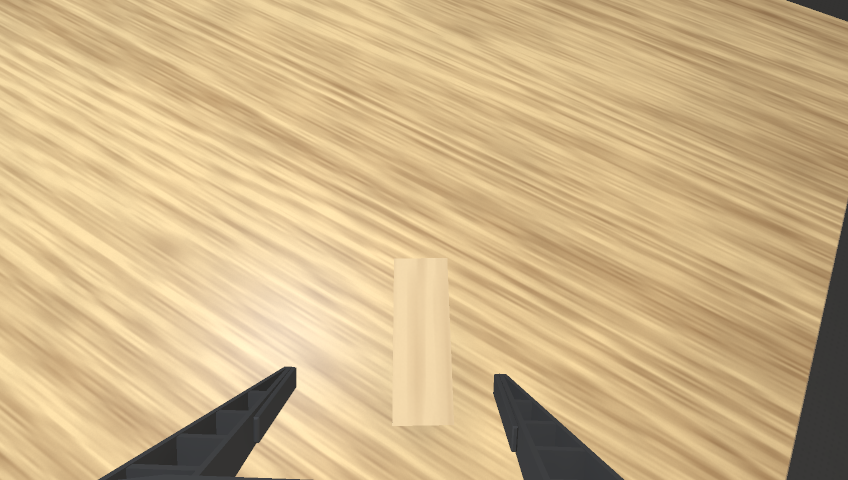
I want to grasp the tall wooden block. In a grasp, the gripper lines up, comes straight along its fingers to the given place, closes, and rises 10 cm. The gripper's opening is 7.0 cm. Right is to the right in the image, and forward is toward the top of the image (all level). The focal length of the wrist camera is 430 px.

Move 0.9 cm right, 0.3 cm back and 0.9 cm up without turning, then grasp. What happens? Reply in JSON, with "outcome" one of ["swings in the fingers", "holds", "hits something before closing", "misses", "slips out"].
{"outcome": "misses"}

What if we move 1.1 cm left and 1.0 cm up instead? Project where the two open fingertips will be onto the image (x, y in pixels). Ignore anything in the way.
[255, 374] and [463, 381]

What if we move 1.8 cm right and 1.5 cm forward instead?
[349, 333] and [539, 339]

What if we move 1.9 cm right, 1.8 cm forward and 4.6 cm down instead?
[368, 346] and [517, 351]

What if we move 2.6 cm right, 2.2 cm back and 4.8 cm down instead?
[380, 441] and [540, 446]
